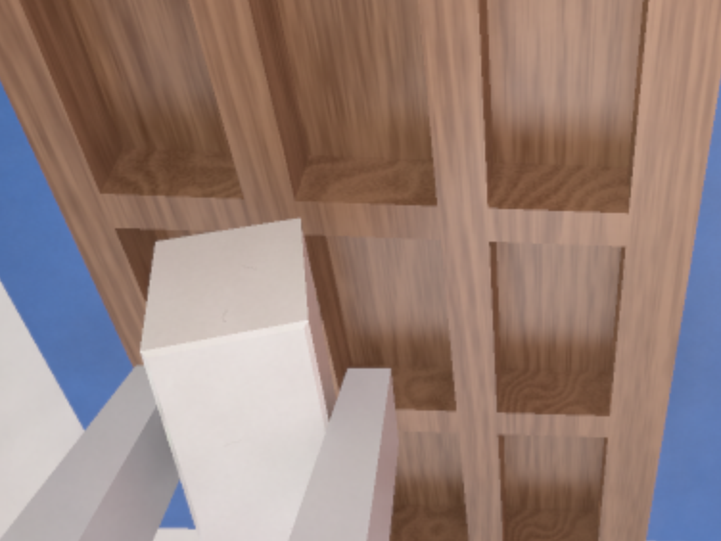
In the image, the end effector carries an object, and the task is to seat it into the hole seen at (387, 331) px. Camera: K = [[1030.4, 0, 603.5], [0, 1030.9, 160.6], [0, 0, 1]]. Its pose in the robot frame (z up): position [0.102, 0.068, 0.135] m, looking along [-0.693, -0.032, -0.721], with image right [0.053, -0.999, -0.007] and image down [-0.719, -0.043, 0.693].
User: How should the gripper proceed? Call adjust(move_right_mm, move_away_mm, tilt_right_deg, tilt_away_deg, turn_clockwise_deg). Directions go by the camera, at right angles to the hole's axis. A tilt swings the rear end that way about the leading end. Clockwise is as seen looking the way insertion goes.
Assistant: adjust(19.2, 13.1, -12, 18, 2)

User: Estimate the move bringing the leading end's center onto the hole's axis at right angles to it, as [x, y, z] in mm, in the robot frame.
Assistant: [-17.7, -15.1, 0.0]

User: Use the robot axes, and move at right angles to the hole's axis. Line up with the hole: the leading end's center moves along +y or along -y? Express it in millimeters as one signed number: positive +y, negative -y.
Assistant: -15

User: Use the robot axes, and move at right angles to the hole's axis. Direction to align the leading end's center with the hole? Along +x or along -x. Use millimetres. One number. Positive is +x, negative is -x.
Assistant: -18

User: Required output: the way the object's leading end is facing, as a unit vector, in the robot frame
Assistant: [-0.24, 0.28, -0.93]
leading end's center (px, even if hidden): (260, 356)
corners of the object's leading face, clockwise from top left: (161, 242), (296, 219), (342, 451), (227, 477)
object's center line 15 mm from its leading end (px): (260, 422)
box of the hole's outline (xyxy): [302, 234, 456, 411]
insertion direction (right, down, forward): [0.01, -0.69, 0.72]
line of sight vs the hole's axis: 54°
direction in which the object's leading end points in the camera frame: [-0.28, -0.48, 0.83]
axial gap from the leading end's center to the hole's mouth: 19 mm
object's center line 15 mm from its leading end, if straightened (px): (234, 441)
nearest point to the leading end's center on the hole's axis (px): (369, 421)
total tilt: 22°
